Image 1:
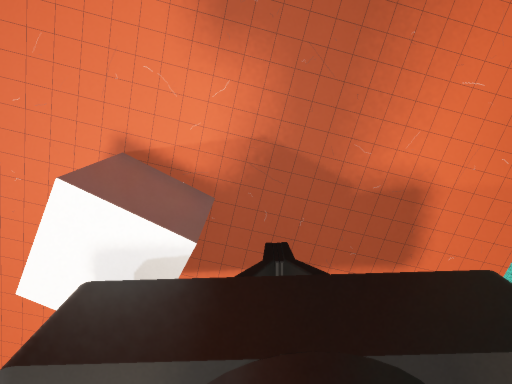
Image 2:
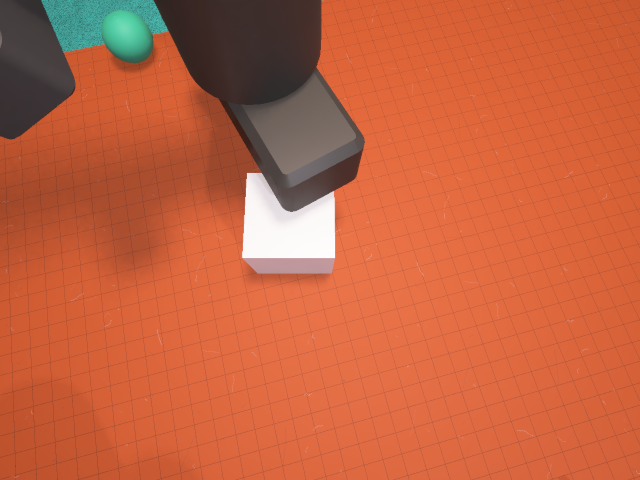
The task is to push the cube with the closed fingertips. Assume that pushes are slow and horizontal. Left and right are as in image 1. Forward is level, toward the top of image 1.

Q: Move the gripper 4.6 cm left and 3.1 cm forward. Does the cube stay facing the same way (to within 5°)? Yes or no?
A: No

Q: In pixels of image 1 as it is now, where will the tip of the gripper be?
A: [189, 202]

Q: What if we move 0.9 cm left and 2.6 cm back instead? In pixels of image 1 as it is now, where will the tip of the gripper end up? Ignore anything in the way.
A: [259, 294]
